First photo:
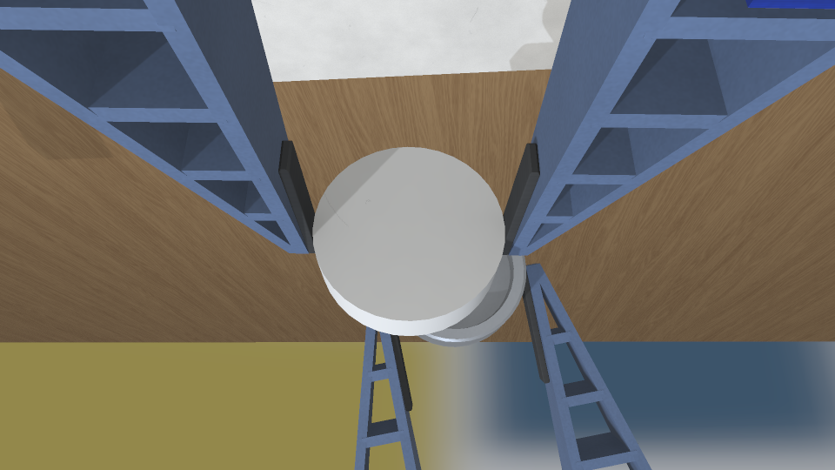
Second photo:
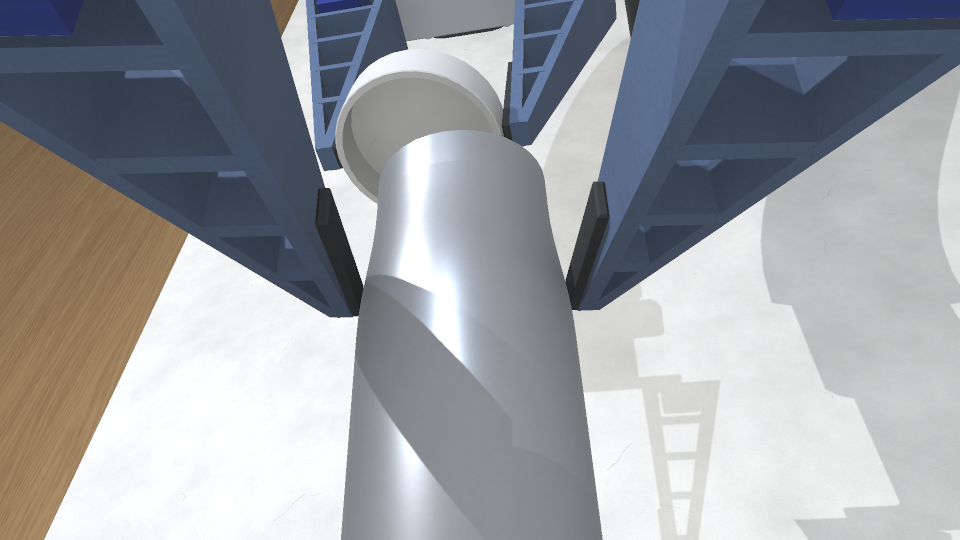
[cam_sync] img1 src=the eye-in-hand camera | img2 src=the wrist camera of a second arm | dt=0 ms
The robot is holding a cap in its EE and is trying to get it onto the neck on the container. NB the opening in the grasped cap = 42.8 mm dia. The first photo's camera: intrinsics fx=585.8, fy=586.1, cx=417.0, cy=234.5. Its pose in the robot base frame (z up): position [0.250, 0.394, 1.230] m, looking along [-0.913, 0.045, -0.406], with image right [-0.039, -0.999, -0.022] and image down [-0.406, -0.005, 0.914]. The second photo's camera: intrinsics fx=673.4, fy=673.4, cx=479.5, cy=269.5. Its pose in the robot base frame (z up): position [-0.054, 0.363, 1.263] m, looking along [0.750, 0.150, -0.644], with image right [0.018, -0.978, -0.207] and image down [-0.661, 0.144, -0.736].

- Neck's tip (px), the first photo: (455, 270)
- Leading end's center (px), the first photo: (408, 249)
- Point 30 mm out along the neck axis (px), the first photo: (457, 257)
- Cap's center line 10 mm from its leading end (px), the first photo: (409, 233)
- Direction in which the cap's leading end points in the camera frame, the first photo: [-0.02, 0.42, 0.91]
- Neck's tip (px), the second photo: (462, 187)
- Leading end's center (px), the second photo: (419, 150)
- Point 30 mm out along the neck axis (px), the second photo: (459, 106)
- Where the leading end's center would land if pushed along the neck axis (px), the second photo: (418, 204)
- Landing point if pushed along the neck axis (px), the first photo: (412, 258)
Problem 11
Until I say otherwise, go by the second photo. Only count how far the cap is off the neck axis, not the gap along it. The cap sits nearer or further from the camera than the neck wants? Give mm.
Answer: Further, 6.5 mm.
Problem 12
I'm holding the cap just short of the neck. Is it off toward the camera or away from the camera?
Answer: It's off away from the camera.
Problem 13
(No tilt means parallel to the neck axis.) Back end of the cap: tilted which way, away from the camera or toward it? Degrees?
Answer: Away from the camera, 15°
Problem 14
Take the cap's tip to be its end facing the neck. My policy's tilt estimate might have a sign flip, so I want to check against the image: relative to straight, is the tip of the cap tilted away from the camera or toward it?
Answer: The tip is tilted toward the camera.
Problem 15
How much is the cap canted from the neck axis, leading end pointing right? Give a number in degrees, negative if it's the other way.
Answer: -7
